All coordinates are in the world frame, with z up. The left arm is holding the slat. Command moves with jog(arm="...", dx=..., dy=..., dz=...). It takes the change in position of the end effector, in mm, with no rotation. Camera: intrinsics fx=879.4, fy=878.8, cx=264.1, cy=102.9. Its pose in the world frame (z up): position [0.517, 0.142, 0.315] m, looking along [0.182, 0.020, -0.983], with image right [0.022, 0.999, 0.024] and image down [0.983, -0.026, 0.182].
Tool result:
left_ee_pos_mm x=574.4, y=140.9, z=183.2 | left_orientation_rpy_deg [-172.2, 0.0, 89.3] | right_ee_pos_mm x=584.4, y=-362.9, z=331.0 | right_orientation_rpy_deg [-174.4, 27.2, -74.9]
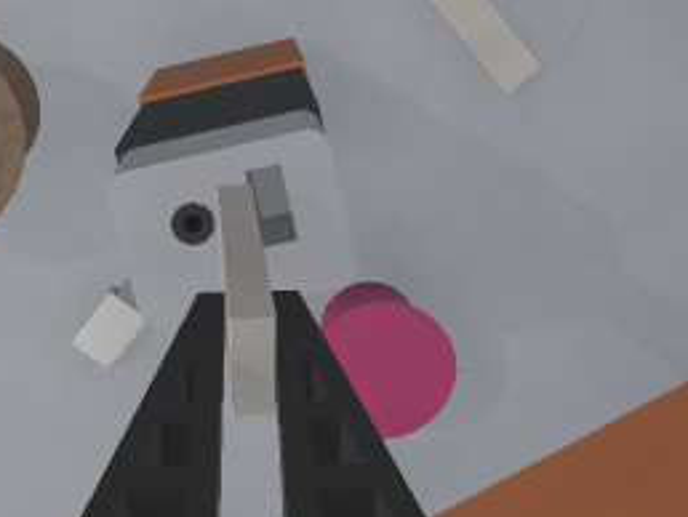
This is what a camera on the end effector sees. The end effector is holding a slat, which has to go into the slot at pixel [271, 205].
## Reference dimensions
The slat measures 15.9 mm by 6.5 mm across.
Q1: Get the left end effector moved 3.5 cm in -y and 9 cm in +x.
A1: jog(arm="left", dx=90.0, dy=-35.0, dz=0.0)
